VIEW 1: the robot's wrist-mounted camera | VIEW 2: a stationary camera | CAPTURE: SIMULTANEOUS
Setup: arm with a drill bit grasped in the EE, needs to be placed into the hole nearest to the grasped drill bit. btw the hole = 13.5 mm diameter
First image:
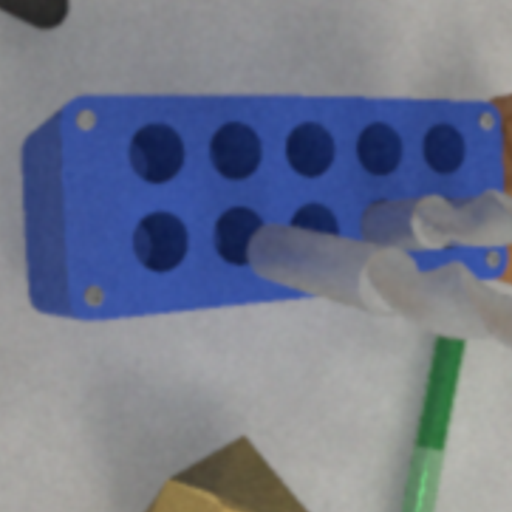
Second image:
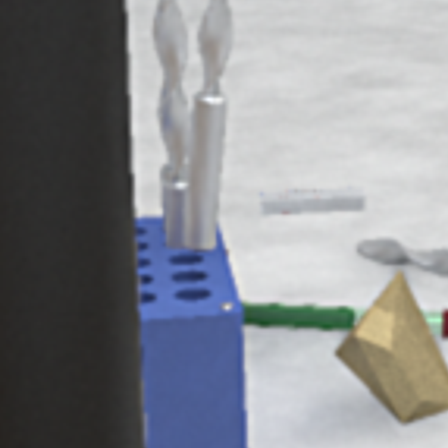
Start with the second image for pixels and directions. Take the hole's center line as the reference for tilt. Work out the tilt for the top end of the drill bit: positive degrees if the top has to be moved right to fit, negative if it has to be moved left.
-7.2°
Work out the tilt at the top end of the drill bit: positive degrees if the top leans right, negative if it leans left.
+7.2°
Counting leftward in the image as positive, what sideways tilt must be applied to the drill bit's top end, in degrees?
7.2°
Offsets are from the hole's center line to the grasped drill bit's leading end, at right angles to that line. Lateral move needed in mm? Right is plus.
-3.7 mm
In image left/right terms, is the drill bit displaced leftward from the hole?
No
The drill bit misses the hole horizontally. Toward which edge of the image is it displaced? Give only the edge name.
right
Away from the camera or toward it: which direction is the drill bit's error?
Away from the camera.
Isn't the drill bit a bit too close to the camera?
No
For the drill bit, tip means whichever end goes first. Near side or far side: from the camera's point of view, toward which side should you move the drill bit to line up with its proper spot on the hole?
Near side
